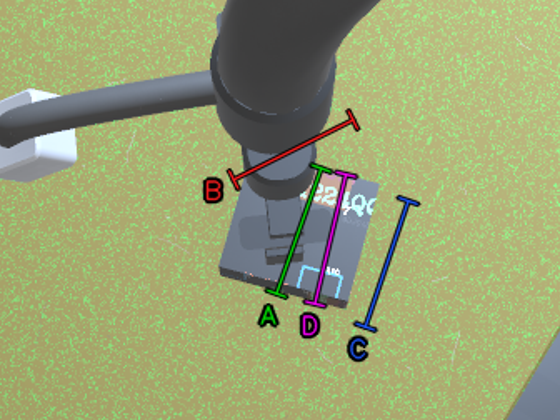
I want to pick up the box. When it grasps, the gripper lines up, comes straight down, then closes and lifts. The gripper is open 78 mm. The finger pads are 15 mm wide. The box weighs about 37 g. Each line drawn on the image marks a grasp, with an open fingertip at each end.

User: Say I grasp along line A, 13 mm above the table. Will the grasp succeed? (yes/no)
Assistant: yes
